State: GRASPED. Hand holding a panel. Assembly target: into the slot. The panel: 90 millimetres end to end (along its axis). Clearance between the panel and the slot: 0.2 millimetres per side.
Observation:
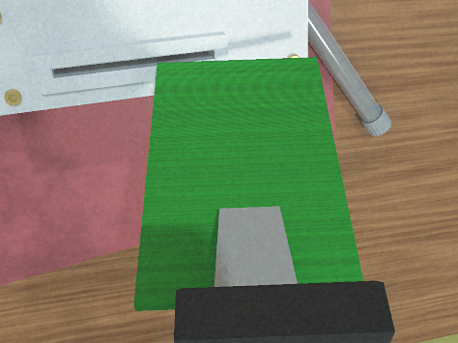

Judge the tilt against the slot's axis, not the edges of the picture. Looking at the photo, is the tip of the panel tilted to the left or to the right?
To the right.
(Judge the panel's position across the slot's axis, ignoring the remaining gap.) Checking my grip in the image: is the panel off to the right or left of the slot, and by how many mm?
Right, 32.4 mm
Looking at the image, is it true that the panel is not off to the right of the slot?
No
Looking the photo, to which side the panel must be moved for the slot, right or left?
Left
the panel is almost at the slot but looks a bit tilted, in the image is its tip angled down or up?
its tip is angled up.
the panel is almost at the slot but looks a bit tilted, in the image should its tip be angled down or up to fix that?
its tip should be angled down.
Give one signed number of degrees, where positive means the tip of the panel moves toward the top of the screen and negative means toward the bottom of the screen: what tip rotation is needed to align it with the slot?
-23
